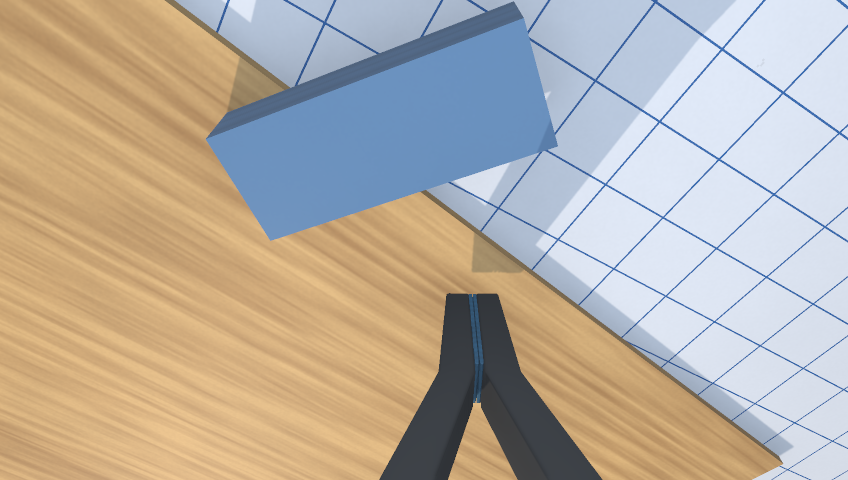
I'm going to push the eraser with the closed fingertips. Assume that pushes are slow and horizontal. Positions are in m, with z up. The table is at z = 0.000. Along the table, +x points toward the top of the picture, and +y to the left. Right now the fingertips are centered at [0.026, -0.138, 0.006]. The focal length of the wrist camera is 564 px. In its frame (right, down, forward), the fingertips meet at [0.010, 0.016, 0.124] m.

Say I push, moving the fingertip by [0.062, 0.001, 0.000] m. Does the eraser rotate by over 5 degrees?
Yes
